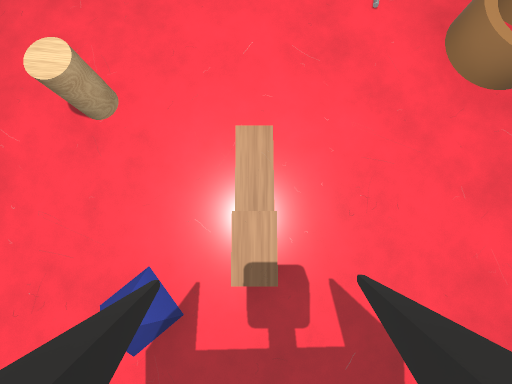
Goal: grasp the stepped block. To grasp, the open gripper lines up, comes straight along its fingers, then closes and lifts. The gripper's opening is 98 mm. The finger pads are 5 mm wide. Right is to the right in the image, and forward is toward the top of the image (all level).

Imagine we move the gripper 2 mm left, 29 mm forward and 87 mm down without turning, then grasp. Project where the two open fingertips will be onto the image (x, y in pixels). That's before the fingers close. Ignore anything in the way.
(197, 229) and (312, 226)

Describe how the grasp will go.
It's held firmly, and lifts cleanly.

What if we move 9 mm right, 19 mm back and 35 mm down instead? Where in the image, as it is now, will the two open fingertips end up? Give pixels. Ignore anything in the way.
(194, 305) and (352, 301)

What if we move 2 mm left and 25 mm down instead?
(171, 275) and (336, 271)

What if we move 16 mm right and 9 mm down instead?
(196, 280) and (380, 275)

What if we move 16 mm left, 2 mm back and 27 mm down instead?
(149, 277) and (312, 273)

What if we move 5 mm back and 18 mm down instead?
(171, 287) and (345, 282)

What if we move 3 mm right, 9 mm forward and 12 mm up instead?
(158, 266) and (373, 260)

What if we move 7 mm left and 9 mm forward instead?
(148, 263) and (342, 258)

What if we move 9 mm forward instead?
(161, 265) and (356, 260)
